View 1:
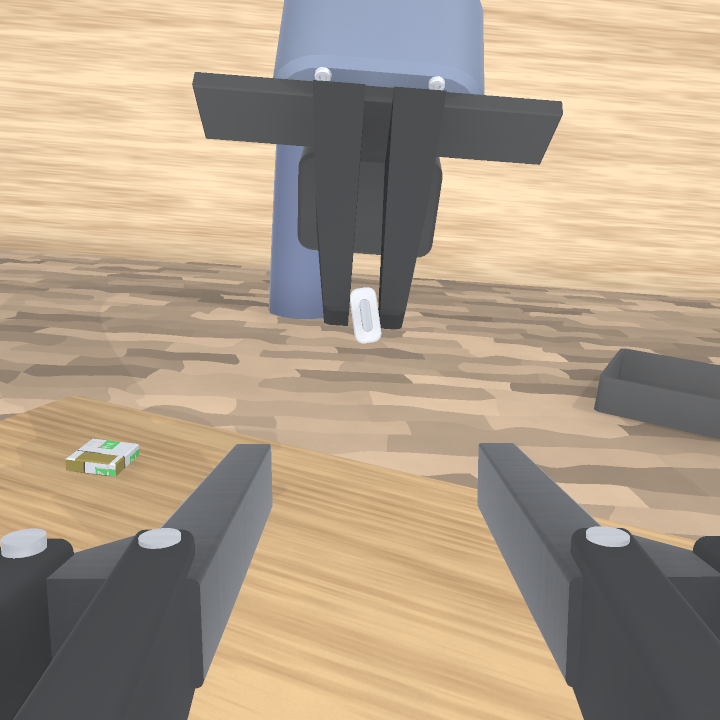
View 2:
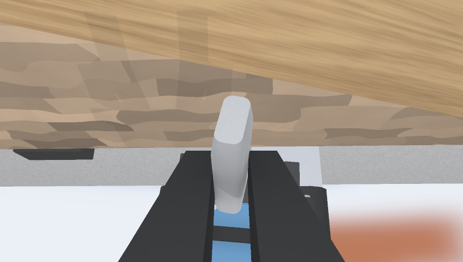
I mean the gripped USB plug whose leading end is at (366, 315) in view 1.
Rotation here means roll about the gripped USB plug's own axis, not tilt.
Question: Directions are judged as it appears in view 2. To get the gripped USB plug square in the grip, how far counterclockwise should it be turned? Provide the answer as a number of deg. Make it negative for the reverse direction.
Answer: 12.1
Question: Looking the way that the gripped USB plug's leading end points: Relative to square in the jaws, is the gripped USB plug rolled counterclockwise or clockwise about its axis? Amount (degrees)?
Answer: 12.1 degrees clockwise
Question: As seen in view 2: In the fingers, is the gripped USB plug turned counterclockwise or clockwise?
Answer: Clockwise
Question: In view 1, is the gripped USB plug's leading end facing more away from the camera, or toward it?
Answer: Toward
